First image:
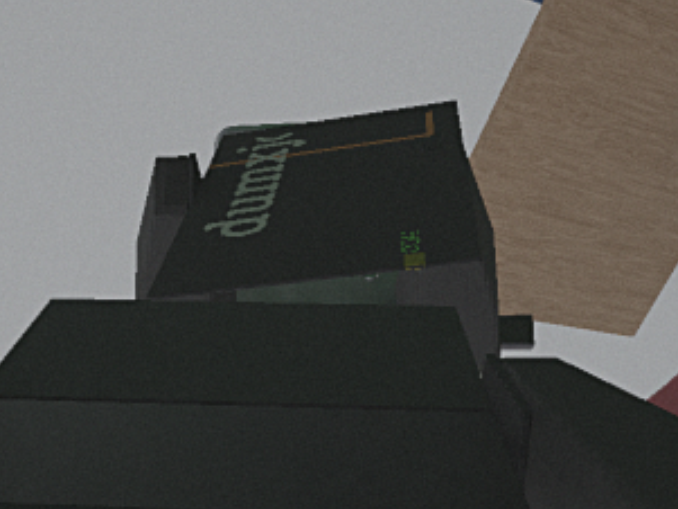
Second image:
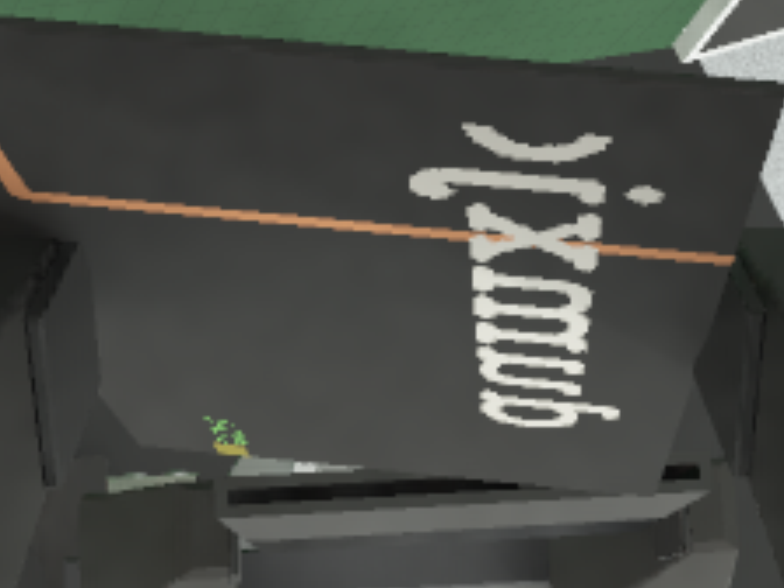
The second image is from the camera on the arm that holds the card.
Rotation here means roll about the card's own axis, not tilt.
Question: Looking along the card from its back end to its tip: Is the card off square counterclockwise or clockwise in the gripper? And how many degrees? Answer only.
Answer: clockwise, 8°
